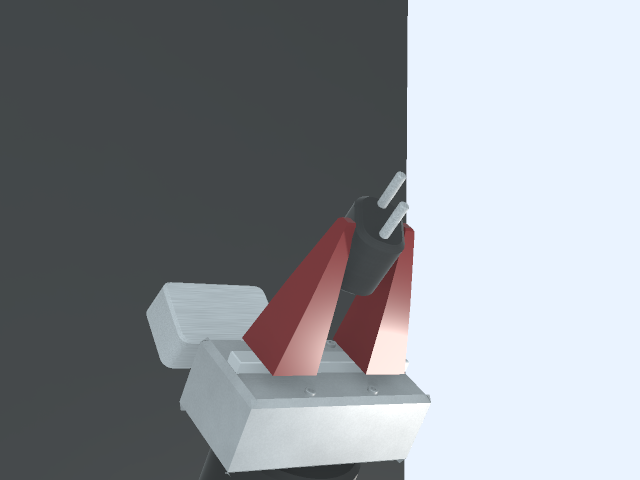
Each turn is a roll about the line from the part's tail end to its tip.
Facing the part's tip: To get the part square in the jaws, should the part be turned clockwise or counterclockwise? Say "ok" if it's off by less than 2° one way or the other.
counterclockwise
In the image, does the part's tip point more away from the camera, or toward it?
toward
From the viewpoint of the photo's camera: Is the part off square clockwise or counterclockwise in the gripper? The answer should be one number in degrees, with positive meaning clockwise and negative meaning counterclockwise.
23
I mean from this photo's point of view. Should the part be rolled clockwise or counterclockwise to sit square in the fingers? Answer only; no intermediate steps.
counterclockwise
